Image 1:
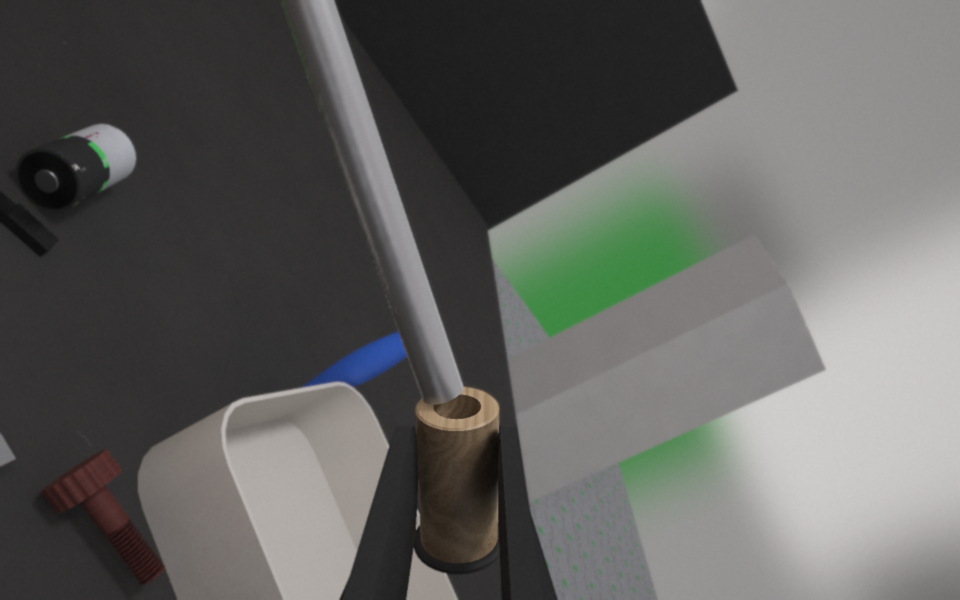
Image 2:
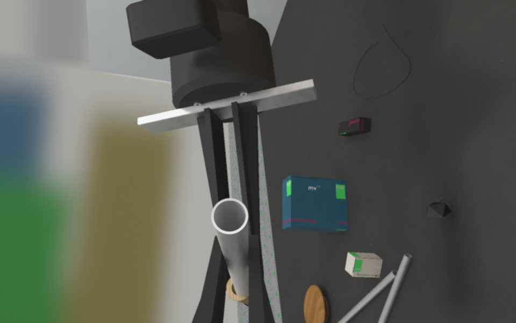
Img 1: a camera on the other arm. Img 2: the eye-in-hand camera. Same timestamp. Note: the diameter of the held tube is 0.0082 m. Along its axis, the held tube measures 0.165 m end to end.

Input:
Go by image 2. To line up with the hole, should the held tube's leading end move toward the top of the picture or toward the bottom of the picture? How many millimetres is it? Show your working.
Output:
Tip at (242, 290), hole at (238, 287)
Gap along the axis ≈ 1.7 mm
Pushed straight in, it lands at (243, 290)
Its miss has a component of 1.4 px toward the bottom of the picture
Scale that way ≈ 1.73 px/mm
Offset = 1.4 / 1.73 = 0.8 mm
Answer: up, 0.8 mm
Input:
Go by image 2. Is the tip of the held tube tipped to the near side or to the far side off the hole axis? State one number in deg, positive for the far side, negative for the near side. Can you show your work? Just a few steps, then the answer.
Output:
Tip at (242, 290)
50 mm back along its center line: (240, 279)
If it were straight, that would be at (212, 279)
The difference has a component of 25.6 px to the near side
At about 1.91 px/mm, that's 25.6 / 1.91 = 13.4 mm
Its tail end leans asin(13.4 / 50) = 16° that way, so its tip points to the far side
Answer: 16
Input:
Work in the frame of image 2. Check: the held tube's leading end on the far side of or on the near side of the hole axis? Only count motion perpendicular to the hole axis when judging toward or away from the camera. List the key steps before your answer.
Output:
Image 2: tip at (242, 290), hole at (238, 287)
Image 1: tip at (443, 393), hole at (457, 406)
Let g be the gap along the axis, d the offset away from image 2's camera, and s the offset downward in image 2
s ≈ 0.8 mm
In image 2 it looks -2.7 mm out along the axis: 0.33 g + 0.95 d = -2.7
In image 1 it looks 2.6 mm out along the axis: 0.86 g - 0.23 d + 0.46 s = 2.6
Solving: g = 1.7 mm, d = -3.4 mm
Answer: near side
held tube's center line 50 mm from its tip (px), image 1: (356, 142)
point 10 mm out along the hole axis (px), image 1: (456, 359)
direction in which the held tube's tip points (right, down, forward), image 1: [0.28, 0.90, 0.34]
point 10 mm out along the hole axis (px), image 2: (233, 285)
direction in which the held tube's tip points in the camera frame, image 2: [-0.02, 0.39, 0.92]
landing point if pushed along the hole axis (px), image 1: (443, 400)
